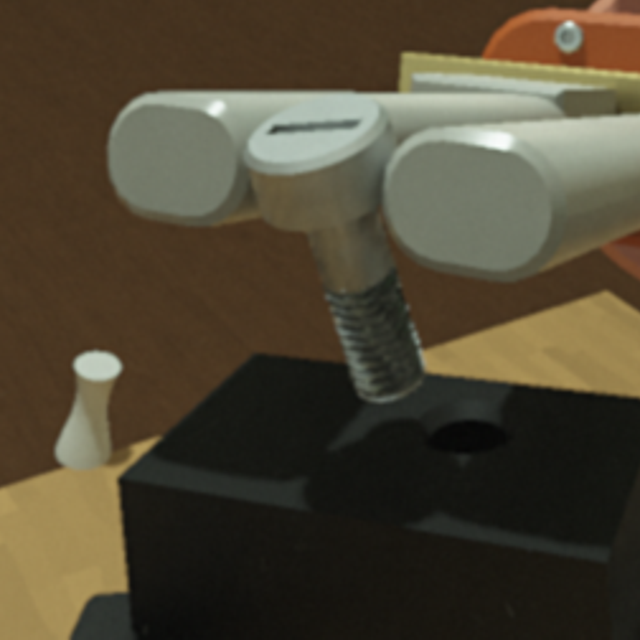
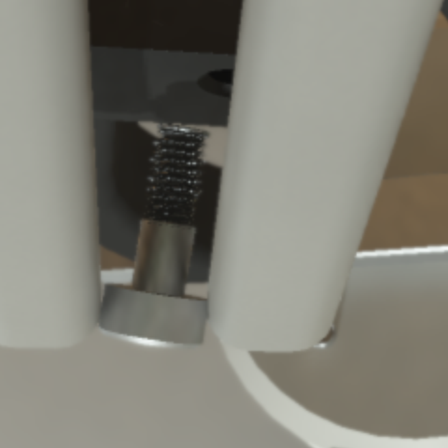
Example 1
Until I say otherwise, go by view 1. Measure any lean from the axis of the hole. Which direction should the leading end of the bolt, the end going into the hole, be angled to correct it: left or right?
left
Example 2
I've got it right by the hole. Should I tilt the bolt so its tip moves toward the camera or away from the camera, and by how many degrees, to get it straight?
Tip toward the camera, 11.3°
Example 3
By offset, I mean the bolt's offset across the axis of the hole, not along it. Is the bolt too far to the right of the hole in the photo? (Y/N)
N
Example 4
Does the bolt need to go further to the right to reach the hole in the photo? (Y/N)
Y
